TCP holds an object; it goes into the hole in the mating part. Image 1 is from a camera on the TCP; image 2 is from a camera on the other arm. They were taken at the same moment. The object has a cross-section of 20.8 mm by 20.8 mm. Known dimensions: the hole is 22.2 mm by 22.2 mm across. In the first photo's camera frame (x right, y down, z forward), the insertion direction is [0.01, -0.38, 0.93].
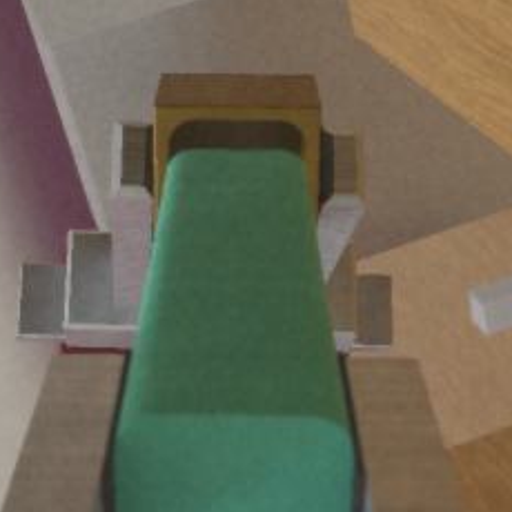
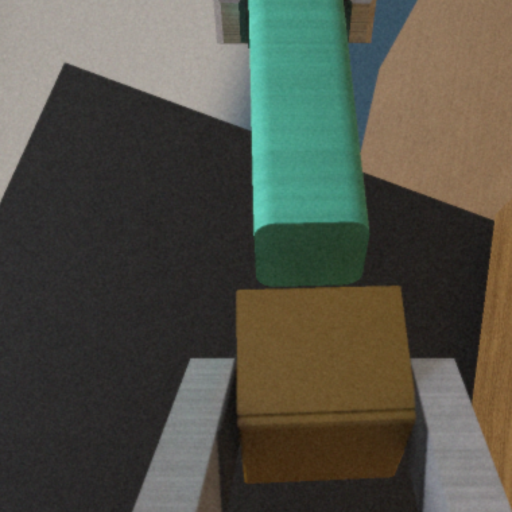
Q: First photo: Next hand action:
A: It's lined up and straight, so push it straight in.
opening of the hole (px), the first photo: (236, 186)
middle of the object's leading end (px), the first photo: (236, 216)
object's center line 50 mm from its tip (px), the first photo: (234, 356)
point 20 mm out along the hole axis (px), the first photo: (236, 227)
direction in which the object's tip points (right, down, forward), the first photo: [0.01, -0.38, 0.93]
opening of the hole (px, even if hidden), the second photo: (315, 326)
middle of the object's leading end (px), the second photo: (310, 256)
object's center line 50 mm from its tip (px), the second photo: (298, 66)
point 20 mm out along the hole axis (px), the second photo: (309, 234)
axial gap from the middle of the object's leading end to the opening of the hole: 15.1 mm
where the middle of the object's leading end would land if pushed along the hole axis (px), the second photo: (315, 326)
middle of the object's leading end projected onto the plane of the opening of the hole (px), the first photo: (236, 186)
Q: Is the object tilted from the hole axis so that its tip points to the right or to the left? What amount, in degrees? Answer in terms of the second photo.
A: 0°
